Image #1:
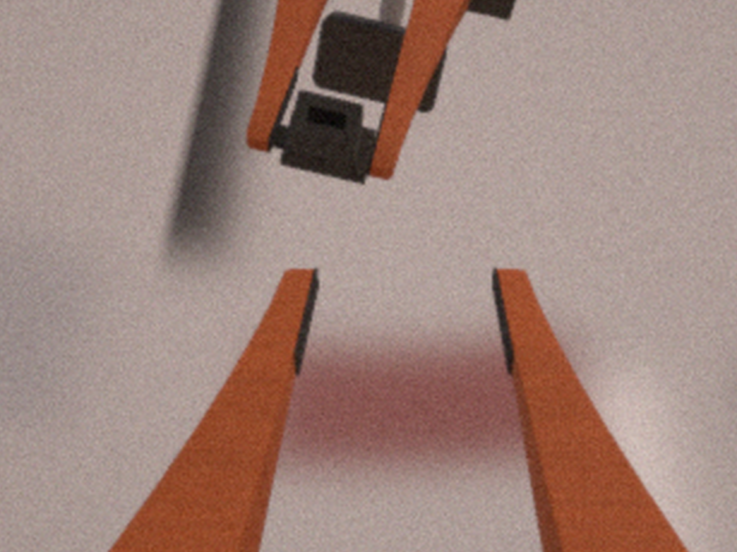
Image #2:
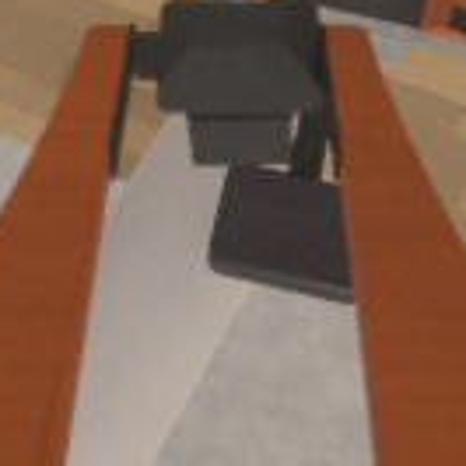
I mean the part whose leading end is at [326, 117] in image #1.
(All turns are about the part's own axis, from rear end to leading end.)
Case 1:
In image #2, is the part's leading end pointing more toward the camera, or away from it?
Away
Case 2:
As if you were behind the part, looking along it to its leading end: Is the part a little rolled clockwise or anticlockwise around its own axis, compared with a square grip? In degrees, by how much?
0.0 deg
